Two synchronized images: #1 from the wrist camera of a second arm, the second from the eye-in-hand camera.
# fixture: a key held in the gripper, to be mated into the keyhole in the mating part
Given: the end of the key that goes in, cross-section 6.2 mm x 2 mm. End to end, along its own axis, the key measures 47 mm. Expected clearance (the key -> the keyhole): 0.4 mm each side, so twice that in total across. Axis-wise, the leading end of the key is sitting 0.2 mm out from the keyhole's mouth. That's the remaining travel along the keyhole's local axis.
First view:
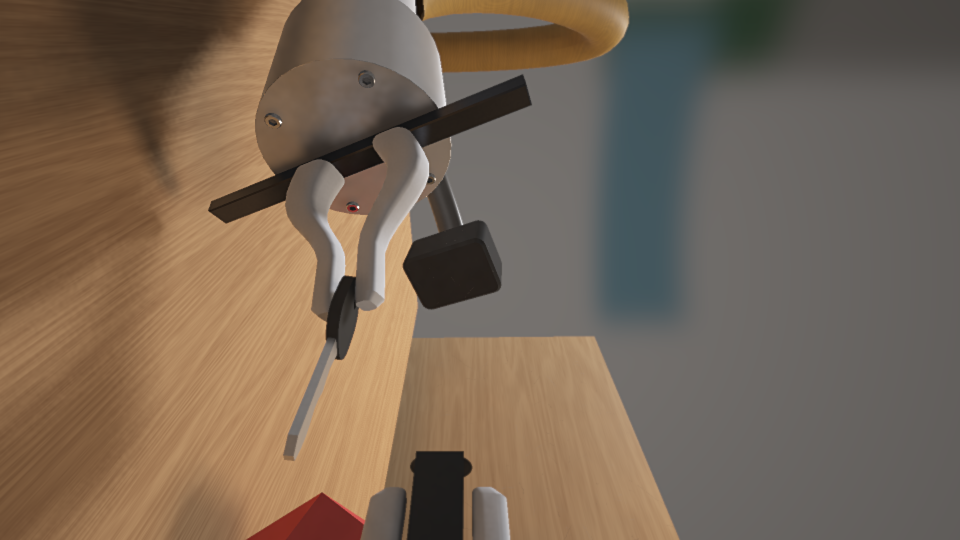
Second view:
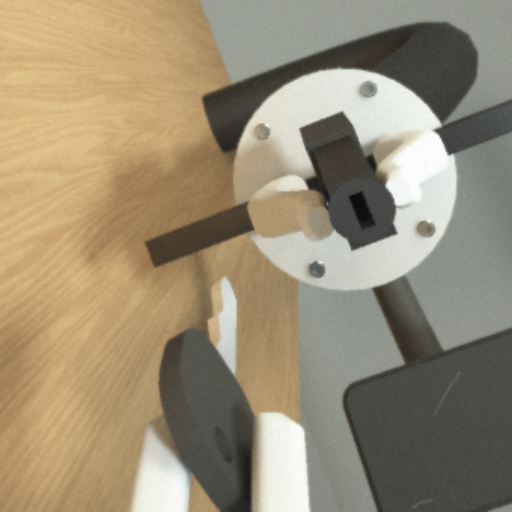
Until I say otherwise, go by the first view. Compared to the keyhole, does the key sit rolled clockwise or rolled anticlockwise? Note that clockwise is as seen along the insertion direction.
anticlockwise
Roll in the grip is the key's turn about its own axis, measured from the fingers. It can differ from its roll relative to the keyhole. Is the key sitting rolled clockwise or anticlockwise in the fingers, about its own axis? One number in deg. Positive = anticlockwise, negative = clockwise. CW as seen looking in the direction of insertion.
+30
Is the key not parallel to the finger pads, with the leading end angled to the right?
no
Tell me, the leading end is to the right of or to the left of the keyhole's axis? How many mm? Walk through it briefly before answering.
Leading end at (288, 458), keyhole at (441, 467)
Gap along the axis ≈ 0.2 mm
Pushed straight in, it lands at (288, 459)
Its miss has a component of 152.0 px to the left
Scale that way ≈ 5.3 px/mm
Offset = 152.0 / 5.3 = 28.7 mm
So: left, 28.7 mm
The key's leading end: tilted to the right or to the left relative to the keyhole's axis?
left
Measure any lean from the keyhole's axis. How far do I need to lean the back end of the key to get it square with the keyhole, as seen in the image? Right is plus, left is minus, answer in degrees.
-2°
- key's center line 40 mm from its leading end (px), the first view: (347, 309)
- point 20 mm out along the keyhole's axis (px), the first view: (445, 381)
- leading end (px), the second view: (223, 283)
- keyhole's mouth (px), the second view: (362, 210)
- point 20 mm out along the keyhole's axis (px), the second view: (384, 256)
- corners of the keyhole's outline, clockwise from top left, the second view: (348, 196), (362, 190), (376, 224), (361, 230)
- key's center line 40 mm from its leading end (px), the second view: (213, 431)
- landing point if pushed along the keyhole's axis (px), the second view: (223, 282)
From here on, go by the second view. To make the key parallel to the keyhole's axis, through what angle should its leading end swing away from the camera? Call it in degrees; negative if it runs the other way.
-1
